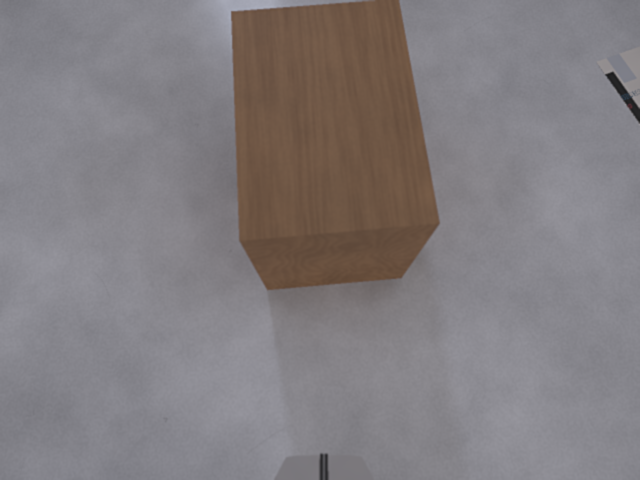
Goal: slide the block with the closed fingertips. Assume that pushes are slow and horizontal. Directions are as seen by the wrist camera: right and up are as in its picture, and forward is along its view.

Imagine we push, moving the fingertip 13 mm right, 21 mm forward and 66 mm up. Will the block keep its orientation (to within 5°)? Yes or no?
No

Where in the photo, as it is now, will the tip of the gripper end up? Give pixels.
[370, 193]

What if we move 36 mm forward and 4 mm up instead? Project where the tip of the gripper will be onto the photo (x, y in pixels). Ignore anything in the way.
[322, 394]

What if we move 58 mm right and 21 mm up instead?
[570, 371]

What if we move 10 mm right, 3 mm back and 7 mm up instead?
[367, 436]

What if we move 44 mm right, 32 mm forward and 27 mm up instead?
[465, 324]
